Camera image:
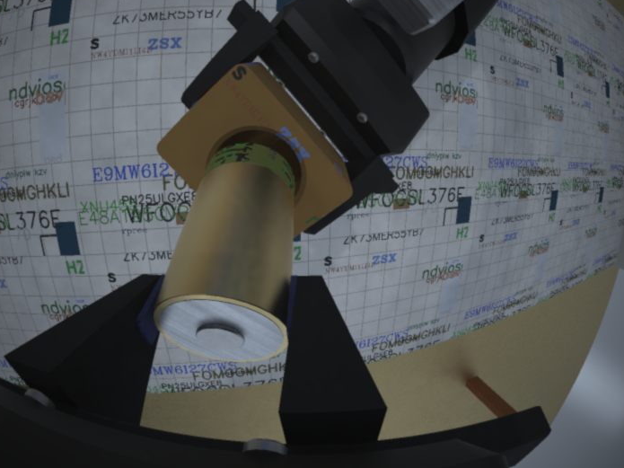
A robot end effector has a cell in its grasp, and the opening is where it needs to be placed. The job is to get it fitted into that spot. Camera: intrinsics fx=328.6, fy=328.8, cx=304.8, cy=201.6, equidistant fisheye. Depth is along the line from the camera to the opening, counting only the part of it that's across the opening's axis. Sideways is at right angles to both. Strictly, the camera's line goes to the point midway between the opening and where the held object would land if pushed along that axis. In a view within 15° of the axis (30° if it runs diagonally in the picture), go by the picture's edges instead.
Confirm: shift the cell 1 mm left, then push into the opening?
Not yet. That move goes the wrong way. Swing the cell's rear end 7° left and 12° toward the camera, pivoting on its tip. Shift the cell 1 mm right. Then guide it straight in.
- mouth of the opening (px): (254, 176)
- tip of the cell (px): (249, 182)
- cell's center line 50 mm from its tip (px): (226, 297)
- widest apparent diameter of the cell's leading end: 90 px
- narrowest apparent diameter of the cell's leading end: 73 px
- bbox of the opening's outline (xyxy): [210, 131, 301, 217]
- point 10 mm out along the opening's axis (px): (250, 186)
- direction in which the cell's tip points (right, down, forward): [-0.01, -0.63, 0.78]
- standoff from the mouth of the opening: 6 mm
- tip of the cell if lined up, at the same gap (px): (252, 182)
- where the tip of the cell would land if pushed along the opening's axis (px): (252, 176)
